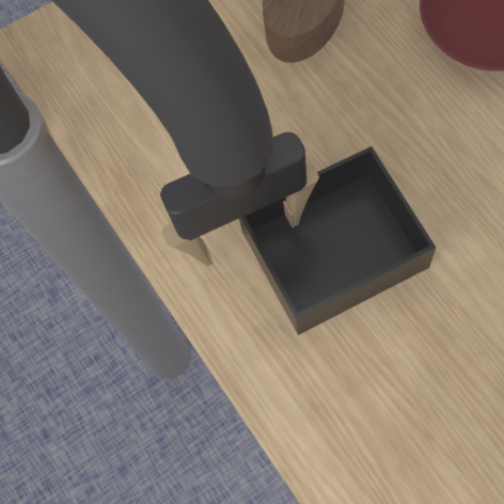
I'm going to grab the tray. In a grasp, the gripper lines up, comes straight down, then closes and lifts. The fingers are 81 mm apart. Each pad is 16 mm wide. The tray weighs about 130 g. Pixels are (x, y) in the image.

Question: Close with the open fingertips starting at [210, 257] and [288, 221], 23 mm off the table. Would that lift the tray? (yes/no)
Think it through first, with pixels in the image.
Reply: Way in: clear.
The fingers overlap it by 28 mm from their tips.
Width at the pads: 3 mm
Once gripped, the pads press on it head-on.
Weight: about 130 g
Center of mass: [335, 242], 79 mm horizontally from the middle of where it's gripped
The pads can hold that.
Answer: yes
